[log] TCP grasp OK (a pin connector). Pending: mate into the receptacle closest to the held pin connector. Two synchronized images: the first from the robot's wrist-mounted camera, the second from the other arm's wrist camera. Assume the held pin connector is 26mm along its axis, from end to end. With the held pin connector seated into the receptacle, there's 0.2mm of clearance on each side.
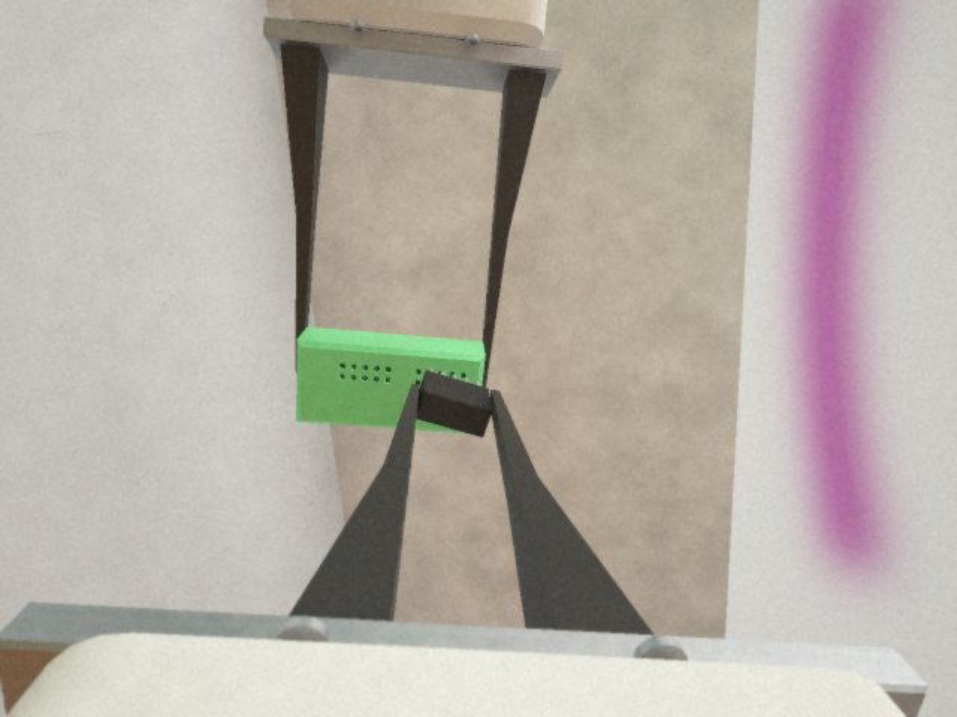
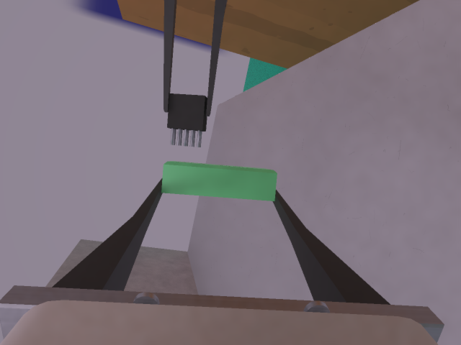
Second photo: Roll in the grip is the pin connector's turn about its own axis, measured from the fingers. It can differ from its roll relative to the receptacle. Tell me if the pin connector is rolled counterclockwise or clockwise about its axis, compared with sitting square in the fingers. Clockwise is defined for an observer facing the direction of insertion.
Clockwise
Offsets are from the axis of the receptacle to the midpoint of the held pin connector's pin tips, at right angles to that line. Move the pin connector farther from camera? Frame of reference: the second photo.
Yes
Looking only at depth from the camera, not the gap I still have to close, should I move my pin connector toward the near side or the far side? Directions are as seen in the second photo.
Toward the far side.
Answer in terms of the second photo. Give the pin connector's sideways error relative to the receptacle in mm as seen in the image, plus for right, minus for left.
-4 mm
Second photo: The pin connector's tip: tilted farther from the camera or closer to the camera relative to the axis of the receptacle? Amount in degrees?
Farther, 2 deg
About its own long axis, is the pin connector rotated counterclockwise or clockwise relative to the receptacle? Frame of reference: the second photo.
Clockwise
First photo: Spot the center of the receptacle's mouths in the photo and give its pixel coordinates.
[440, 379]
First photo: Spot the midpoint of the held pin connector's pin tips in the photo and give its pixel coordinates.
[452, 381]
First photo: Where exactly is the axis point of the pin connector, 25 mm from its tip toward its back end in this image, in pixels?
[453, 413]
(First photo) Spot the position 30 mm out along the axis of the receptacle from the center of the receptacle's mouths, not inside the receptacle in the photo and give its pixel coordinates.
[439, 420]
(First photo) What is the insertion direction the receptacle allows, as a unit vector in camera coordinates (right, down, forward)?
[-0.03, -0.33, 0.94]
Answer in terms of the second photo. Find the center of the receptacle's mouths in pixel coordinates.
[191, 163]
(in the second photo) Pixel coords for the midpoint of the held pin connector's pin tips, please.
[185, 146]
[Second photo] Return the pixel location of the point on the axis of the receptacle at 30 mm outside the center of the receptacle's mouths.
[195, 106]
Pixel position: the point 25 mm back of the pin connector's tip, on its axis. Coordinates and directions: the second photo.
[189, 97]
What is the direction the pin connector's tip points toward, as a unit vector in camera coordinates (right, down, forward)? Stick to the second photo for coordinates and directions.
[-0.09, 0.99, 0.09]
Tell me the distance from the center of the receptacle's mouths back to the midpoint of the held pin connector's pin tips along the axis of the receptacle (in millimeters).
9 mm
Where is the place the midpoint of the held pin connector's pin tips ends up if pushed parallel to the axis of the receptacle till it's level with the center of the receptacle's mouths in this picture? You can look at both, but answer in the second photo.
[184, 162]
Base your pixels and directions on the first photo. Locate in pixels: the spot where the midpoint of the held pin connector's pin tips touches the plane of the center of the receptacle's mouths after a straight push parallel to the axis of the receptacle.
[452, 371]
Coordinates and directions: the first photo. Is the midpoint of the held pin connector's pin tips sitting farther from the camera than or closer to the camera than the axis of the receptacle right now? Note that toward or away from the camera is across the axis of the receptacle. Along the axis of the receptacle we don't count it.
Closer
